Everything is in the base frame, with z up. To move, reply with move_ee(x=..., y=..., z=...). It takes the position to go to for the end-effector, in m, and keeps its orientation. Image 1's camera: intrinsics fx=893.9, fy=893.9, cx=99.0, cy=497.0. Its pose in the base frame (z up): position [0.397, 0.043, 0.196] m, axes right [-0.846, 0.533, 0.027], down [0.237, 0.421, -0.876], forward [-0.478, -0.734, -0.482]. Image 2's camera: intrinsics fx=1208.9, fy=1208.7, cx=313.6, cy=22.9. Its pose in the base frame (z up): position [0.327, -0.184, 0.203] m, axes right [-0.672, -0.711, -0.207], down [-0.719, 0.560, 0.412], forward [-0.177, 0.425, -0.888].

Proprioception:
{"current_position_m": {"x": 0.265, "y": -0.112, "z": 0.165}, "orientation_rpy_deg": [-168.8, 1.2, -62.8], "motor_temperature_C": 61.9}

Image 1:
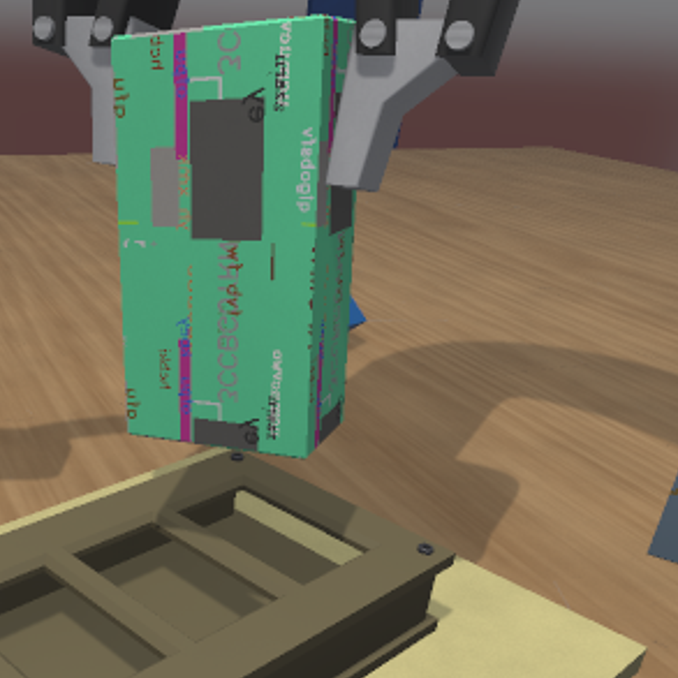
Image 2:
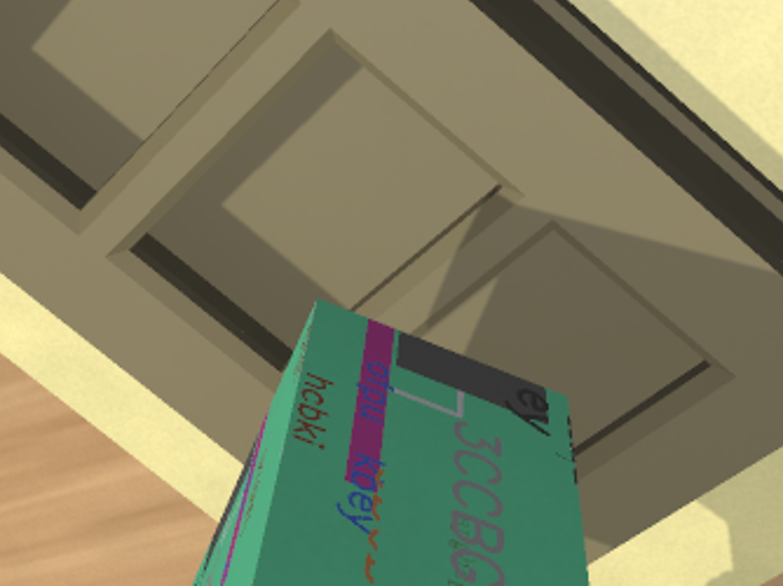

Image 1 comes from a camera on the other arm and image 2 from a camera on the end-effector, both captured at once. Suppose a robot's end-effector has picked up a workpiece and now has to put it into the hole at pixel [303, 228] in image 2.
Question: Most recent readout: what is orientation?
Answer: [-168.8, 1.2, -62.8]
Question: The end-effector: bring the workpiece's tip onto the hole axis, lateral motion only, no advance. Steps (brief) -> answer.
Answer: Now at {"x": 0.265, "y": -0.112, "z": 0.165}
Move by {"x": 0.018, "y": 0.002, "z": 0.000}
x: 0.265 + 0.018 = 0.283
y: -0.112 + 0.002 = -0.110
z: 0.165 + 0.000 = 0.165
Answer: move_ee(x=0.283, y=-0.110, z=0.165)
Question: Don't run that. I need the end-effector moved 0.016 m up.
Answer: move_ee(x=0.265, y=-0.112, z=0.181)
